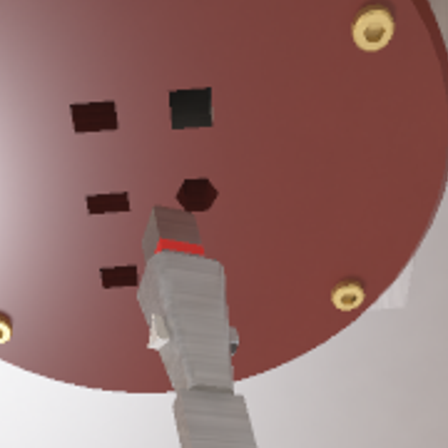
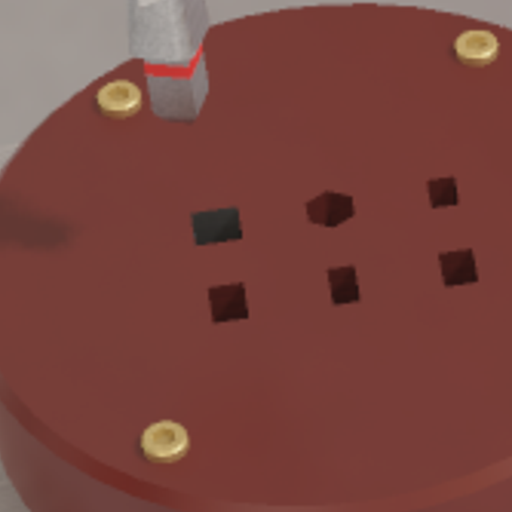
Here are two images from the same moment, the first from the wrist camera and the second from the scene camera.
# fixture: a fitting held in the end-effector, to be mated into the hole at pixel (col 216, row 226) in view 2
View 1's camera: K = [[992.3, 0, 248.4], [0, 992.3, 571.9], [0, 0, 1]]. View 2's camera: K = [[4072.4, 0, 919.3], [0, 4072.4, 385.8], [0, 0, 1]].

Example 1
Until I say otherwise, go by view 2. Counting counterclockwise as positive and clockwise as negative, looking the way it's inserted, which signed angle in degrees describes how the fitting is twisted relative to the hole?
-21°

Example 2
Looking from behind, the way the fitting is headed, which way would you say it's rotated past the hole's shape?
Clockwise.

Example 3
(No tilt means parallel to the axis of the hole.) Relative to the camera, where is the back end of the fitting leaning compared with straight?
Away from the camera

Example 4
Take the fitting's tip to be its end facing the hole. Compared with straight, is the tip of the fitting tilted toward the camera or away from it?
The tip is tilted 4° toward the camera.

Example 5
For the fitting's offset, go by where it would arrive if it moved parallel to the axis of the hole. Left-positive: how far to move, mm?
-1.7 mm

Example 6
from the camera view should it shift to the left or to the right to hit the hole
to the right

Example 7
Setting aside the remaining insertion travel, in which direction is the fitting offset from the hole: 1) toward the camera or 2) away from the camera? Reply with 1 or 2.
1

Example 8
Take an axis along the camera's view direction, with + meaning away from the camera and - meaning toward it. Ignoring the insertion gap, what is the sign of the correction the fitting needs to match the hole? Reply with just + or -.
+
